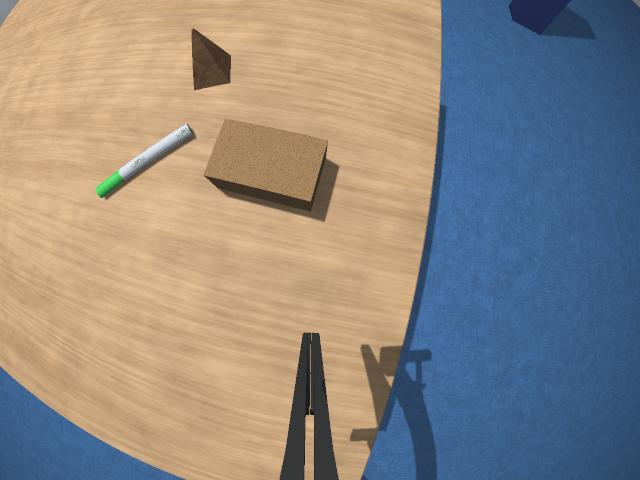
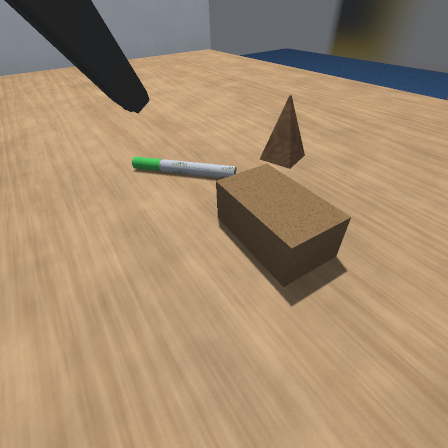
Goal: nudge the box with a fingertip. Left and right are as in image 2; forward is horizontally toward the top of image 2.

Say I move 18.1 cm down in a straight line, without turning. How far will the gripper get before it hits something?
About 16.1 cm
